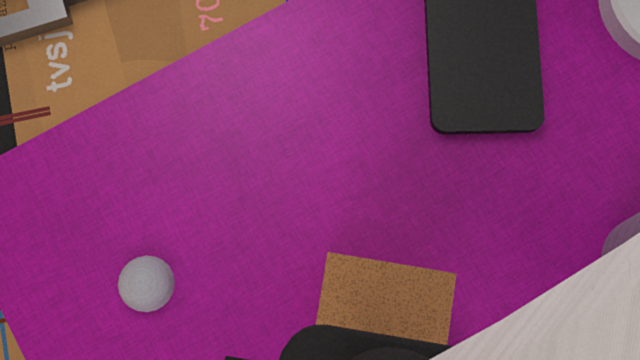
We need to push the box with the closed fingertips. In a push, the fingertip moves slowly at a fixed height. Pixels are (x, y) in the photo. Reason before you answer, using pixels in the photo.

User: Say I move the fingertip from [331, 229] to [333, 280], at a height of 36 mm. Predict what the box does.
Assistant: Center of mass: [378, 304]
Looking along the push, its line passes 24 mm right of the center of mass.
Pushing on the right turns it counterclockwise.
Answer: It slides, and turns counterclockwise by about 20° (seen from above).
